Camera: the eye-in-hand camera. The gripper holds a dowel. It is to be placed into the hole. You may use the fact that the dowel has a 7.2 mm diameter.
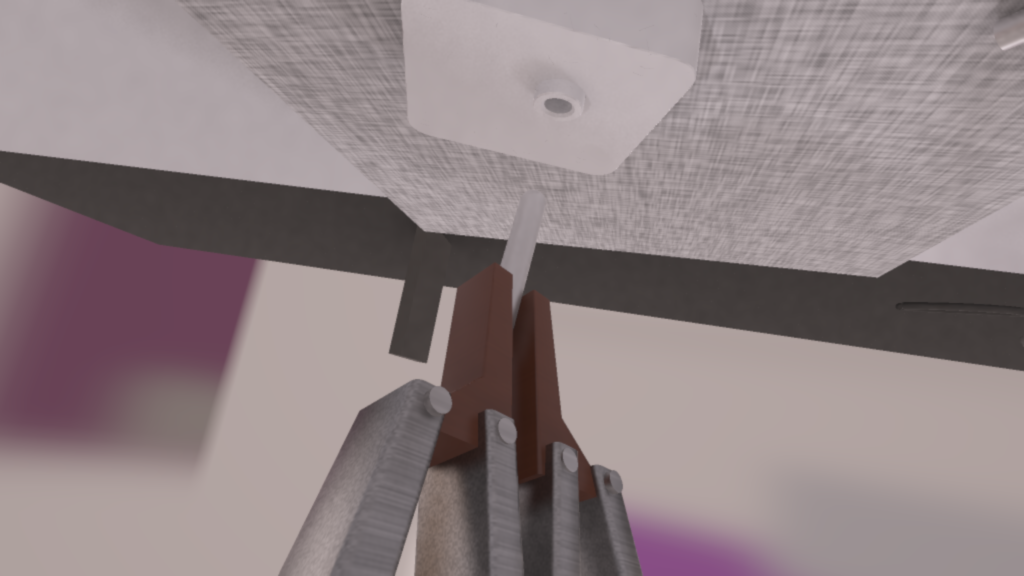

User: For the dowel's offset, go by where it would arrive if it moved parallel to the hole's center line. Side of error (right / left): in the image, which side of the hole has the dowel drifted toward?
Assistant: Left
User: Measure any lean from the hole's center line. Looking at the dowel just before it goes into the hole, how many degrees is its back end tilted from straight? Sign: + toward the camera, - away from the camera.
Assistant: +15°
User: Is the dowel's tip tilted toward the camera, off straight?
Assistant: No.
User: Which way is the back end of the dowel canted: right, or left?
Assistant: It's canted left.
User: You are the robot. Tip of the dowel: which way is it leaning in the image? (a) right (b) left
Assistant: a
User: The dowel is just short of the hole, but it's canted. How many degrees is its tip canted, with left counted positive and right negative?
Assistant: -4°
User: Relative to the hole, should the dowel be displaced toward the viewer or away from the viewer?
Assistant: Toward the viewer
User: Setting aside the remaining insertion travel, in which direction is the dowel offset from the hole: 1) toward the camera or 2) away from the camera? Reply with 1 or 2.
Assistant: 2
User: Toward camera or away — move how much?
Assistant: 1.9 mm toward the camera.
